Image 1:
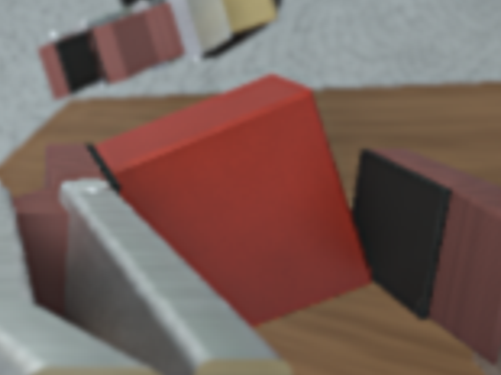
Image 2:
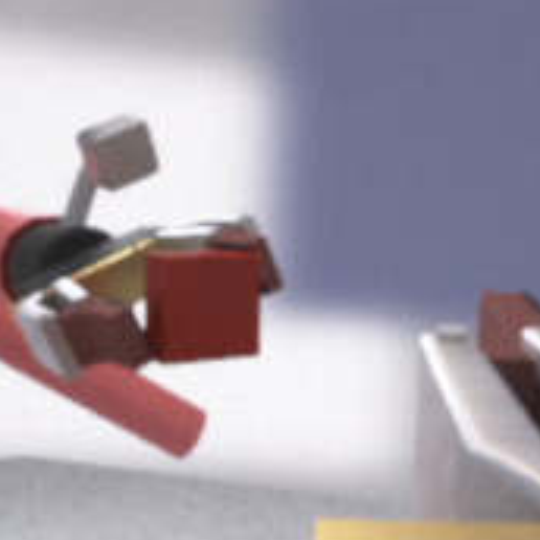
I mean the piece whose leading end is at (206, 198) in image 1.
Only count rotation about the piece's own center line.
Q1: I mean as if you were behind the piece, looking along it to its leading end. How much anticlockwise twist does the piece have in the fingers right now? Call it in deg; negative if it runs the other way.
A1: 24.1
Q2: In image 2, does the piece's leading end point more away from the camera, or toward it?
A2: Toward
